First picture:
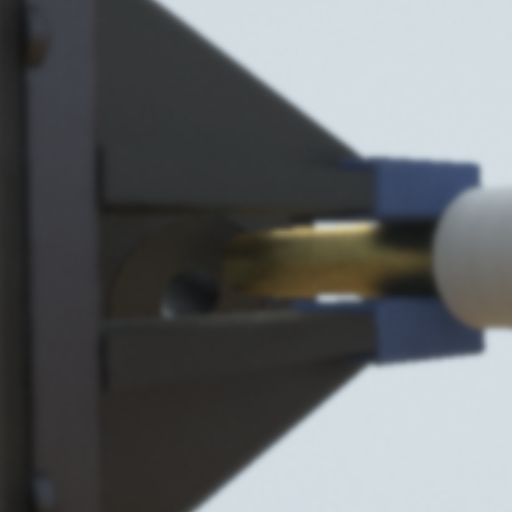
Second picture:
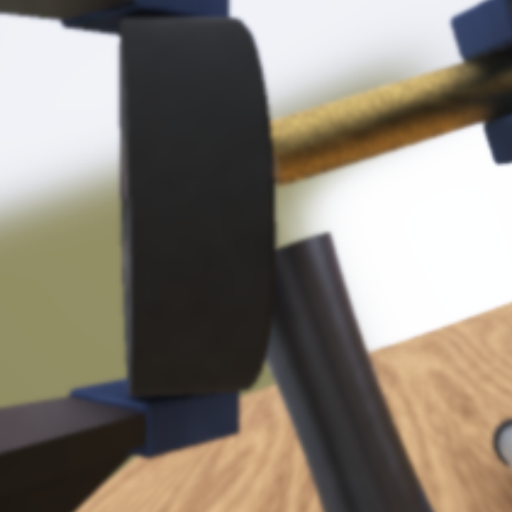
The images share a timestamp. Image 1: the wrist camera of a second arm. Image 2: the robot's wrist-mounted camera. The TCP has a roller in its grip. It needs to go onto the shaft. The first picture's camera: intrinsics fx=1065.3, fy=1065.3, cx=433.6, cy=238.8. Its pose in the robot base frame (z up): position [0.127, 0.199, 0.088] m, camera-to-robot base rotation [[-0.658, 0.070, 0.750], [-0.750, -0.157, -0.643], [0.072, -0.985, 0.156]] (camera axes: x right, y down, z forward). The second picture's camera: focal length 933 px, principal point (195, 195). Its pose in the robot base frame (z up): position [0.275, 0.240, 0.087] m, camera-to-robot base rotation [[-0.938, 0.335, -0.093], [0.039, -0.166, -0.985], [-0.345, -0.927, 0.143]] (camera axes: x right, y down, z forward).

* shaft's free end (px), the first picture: (249, 264)
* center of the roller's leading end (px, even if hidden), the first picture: (191, 299)
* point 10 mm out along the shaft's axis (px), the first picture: (212, 265)
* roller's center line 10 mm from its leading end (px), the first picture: (157, 279)
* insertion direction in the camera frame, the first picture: [0.65, -0.03, -0.76]
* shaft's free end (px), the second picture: (270, 155)
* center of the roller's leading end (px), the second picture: (242, 203)
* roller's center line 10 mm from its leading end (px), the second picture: (159, 205)
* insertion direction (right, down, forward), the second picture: [0.95, -0.30, 0.09]
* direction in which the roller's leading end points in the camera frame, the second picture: [0.99, -0.02, 0.10]
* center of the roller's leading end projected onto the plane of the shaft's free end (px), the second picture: (289, 189)
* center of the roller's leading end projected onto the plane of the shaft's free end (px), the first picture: (213, 299)
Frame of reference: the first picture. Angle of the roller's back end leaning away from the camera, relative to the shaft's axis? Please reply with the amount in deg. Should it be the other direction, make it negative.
-1
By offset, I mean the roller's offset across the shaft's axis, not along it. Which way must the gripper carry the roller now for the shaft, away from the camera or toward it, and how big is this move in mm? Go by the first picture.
Away from the camera, 5.5 mm.
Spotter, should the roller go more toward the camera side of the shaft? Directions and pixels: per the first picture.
No
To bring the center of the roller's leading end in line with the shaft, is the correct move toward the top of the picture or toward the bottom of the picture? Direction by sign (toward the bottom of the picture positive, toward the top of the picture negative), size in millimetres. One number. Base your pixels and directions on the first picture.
-4.8
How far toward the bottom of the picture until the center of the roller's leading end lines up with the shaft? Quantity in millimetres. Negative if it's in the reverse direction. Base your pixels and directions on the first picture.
-4.8
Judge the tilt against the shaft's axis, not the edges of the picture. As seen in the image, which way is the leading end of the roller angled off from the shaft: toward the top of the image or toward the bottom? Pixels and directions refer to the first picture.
bottom
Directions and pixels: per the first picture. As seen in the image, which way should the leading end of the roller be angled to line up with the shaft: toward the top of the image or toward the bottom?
top
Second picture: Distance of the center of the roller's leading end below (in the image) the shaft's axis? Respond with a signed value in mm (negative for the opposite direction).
4.7
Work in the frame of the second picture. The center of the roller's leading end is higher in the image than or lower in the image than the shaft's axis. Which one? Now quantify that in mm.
4.7 mm lower
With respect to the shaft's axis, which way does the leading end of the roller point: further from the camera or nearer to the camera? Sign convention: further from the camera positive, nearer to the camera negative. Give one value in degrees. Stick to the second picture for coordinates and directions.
1
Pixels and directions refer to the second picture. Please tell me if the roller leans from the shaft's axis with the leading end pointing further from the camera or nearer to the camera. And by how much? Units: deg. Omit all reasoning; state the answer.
1° further
